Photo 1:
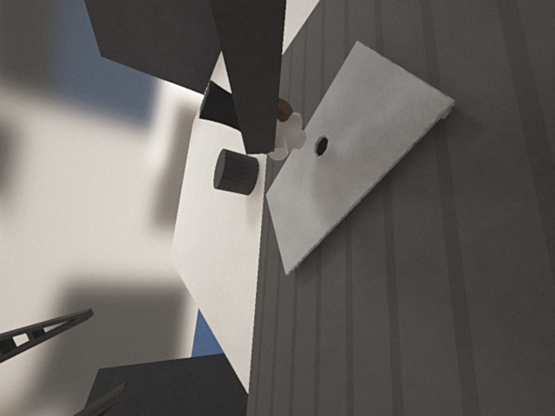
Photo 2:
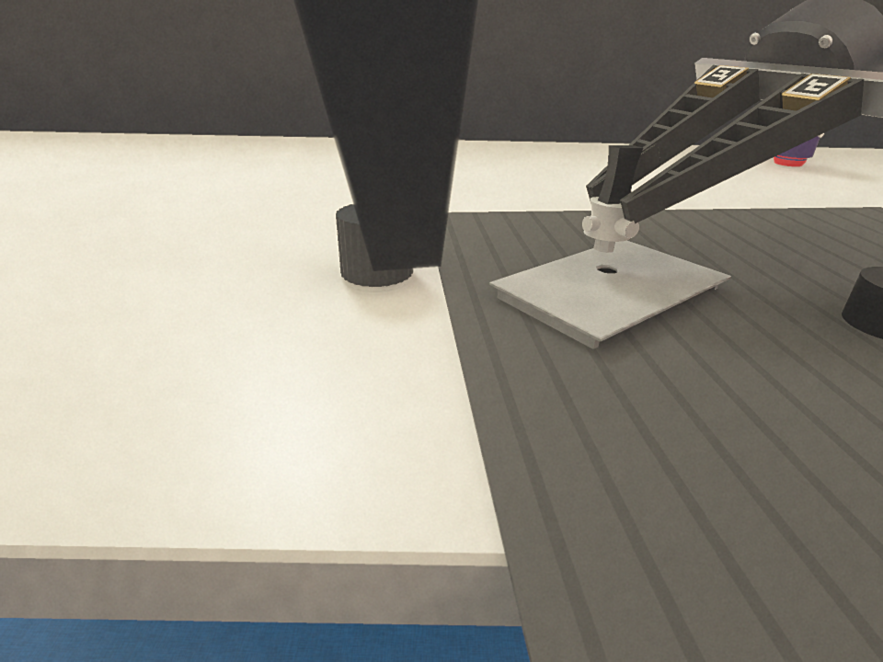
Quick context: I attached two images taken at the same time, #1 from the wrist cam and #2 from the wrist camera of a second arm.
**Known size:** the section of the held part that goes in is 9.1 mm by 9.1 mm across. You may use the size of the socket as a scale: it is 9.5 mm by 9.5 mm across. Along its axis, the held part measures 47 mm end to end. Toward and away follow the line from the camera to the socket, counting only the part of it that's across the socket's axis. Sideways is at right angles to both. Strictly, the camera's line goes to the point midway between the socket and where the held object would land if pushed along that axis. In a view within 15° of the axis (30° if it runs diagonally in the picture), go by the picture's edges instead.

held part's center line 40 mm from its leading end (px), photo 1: (220, 106)
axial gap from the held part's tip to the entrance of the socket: 9.6 mm
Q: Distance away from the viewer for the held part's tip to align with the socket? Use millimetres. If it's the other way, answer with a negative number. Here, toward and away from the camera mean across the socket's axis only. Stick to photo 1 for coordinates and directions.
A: -3.4
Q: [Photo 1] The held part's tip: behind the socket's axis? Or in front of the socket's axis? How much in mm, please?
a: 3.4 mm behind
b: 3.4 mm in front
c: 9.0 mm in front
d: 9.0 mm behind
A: a
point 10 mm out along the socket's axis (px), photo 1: (303, 140)
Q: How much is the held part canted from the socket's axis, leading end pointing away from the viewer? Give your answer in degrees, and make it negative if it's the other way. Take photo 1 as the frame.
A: 1
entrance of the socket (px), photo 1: (320, 146)
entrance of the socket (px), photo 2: (607, 269)
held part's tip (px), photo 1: (300, 140)
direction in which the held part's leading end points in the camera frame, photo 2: [-0.06, 0.88, 0.47]
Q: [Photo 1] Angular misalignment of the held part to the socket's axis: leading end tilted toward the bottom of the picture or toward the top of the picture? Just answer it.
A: down
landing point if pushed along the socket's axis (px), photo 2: (600, 268)
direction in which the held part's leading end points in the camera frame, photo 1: [0.85, 0.20, 0.49]
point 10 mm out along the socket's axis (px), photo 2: (611, 249)
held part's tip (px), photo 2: (603, 249)
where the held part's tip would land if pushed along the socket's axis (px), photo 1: (316, 146)
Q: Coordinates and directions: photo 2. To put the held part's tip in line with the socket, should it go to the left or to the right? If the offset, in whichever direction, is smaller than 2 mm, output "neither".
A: right
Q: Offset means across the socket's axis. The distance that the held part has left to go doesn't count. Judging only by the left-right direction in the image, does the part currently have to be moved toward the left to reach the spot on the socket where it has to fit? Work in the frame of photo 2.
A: No
